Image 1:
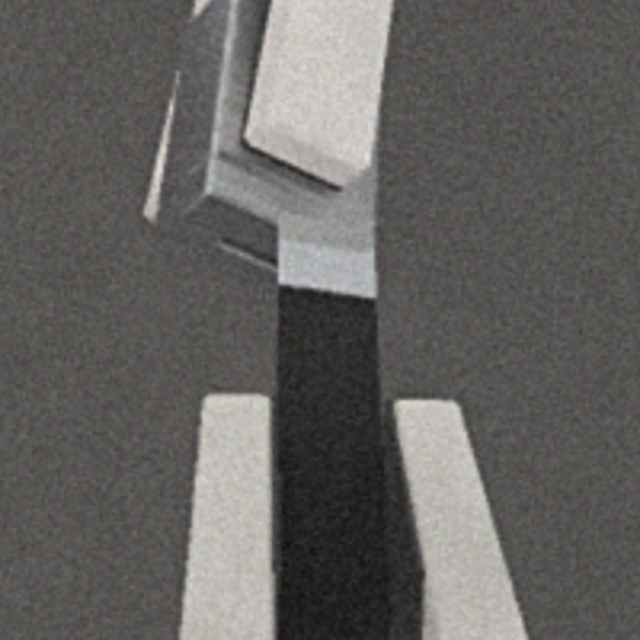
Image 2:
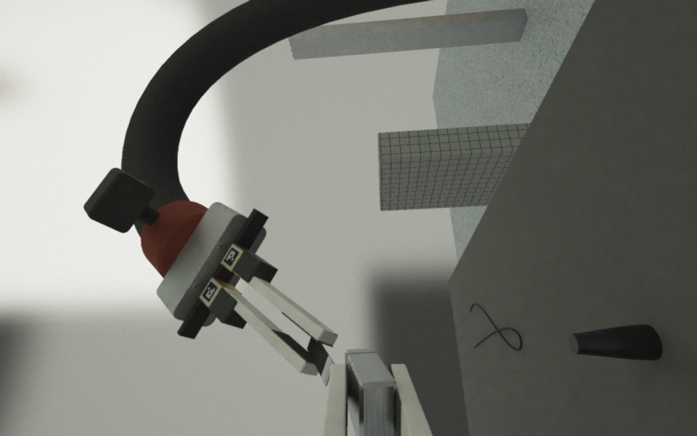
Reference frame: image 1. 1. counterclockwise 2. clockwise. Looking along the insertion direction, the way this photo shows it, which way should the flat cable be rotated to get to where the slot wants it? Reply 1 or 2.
2
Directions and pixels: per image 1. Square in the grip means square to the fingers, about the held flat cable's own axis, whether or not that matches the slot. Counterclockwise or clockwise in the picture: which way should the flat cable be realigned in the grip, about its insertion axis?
counterclockwise
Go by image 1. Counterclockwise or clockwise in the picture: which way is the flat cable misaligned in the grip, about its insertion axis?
clockwise
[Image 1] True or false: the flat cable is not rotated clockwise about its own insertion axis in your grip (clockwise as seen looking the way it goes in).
False
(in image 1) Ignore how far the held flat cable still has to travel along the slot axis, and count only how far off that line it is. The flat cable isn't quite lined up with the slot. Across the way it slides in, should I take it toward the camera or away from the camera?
away
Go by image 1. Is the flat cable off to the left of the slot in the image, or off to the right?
It's off to the right.
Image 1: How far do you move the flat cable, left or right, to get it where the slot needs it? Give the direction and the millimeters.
7 mm left
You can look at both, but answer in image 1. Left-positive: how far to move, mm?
7 mm
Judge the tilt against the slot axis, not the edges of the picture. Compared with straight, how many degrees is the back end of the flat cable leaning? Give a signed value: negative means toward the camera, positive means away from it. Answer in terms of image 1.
-6°
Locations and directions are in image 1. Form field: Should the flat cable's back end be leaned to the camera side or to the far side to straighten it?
The back end should be leaned 6° to the far side.
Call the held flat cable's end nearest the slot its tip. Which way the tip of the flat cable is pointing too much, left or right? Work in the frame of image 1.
It points too much to the left.
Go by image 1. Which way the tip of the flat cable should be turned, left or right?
It should be turned to the right.
